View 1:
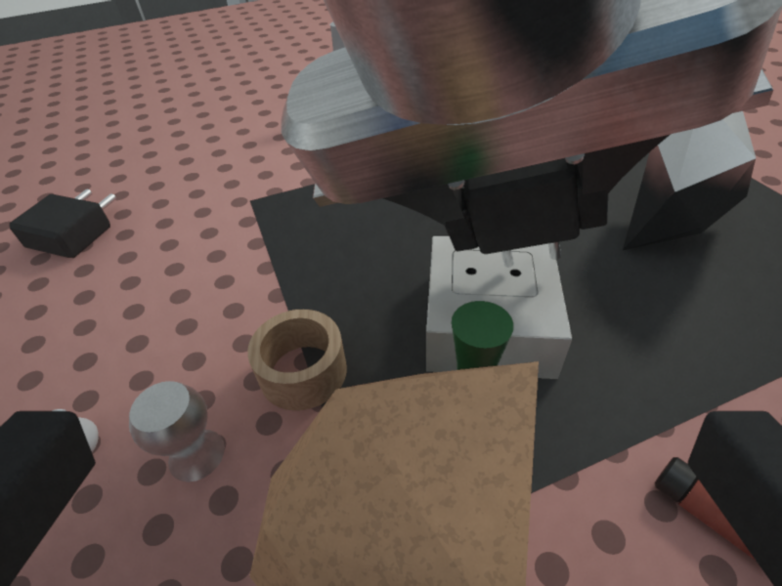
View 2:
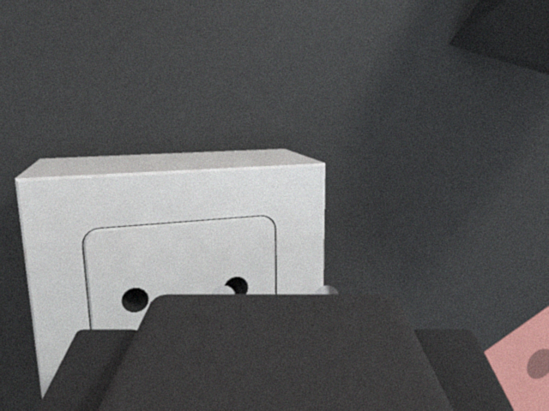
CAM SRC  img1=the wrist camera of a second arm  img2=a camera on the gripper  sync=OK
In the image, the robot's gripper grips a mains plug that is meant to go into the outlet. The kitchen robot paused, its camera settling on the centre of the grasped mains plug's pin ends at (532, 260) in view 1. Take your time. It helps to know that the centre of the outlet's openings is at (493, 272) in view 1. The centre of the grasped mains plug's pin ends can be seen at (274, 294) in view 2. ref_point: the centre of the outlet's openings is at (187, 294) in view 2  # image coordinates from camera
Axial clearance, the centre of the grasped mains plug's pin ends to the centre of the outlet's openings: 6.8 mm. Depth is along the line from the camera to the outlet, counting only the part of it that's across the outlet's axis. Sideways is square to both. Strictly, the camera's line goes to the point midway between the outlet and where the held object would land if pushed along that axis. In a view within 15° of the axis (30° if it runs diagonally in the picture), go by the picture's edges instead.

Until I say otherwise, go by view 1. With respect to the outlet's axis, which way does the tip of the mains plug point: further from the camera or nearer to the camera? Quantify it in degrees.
8 degrees further
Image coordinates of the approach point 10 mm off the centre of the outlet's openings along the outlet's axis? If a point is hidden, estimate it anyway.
(495, 254)
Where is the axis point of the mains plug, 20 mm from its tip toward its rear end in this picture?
(525, 226)
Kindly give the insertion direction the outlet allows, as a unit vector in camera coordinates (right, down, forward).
[0.05, 0.69, 0.72]
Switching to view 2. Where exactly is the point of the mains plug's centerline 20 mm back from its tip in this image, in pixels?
(275, 357)
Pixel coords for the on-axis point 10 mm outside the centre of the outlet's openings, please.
(193, 315)
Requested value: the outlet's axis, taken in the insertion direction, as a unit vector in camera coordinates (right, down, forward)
[-0.28, -0.21, 0.94]
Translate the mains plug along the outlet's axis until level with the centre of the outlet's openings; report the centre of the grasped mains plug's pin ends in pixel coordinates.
(265, 282)
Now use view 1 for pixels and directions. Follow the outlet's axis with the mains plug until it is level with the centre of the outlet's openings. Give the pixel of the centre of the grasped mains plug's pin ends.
(529, 272)
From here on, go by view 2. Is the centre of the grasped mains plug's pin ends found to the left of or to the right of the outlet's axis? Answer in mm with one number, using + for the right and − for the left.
14.4
